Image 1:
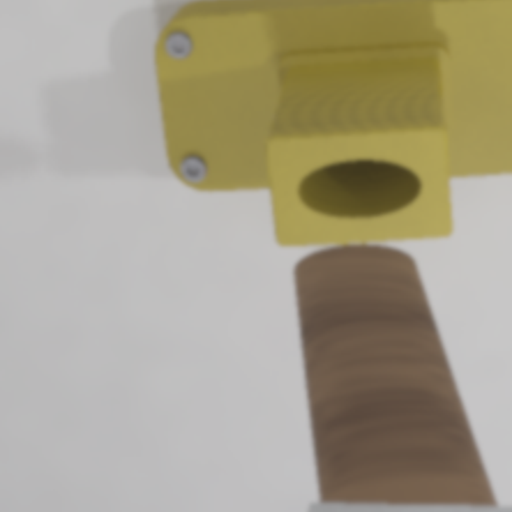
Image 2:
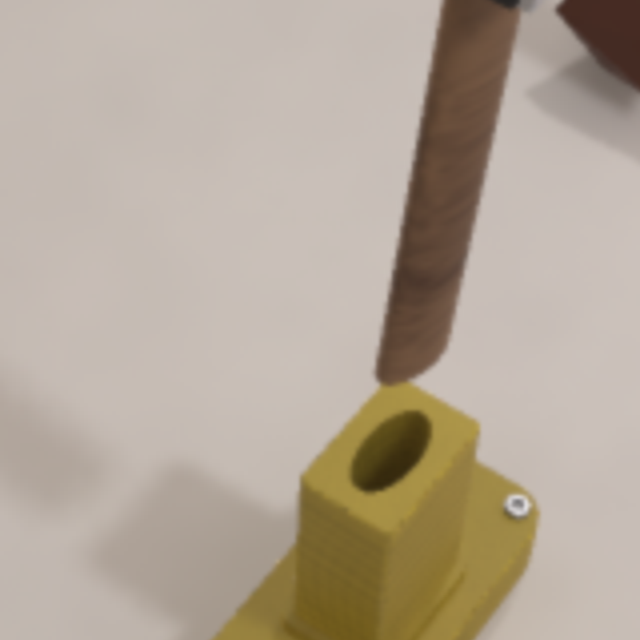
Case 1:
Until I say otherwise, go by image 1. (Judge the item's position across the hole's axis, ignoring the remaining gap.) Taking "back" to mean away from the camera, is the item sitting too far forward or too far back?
too far back
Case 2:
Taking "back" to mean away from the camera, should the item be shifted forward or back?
forward
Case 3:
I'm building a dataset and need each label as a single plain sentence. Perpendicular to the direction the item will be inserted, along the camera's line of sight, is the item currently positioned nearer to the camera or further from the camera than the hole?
It is positioned further from the camera.
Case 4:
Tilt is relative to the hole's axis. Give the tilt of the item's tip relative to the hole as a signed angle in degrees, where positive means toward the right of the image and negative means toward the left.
-7°
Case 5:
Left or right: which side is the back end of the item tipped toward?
Right
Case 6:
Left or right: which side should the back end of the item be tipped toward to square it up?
Left
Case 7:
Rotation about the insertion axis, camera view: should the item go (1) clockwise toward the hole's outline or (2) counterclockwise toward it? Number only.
2
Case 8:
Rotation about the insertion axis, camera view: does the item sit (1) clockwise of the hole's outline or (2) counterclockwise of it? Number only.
1
